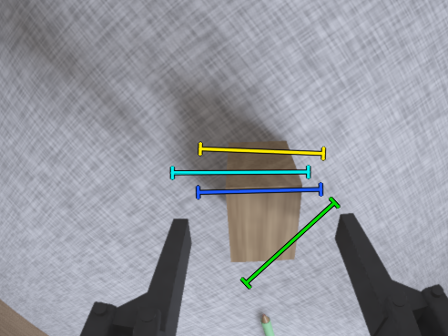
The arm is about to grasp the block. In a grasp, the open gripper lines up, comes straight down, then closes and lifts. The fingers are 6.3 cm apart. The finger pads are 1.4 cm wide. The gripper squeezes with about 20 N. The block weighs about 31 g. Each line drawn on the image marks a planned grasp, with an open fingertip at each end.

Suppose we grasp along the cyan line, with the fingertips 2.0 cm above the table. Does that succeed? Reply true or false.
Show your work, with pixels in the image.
Open fingertips: (172, 172) and (308, 171)
Way in: clear.
The fingers overlap it by 2.1 cm from their tips.
Width at the pads: 3.0 cm
Once gripped, the pads press on it head-on.
Weight: about 31 g
Center of mass: (260, 199), 1.7 cm horizontally from the middle of where it's gripped
The pads can hold that.
Answer: true
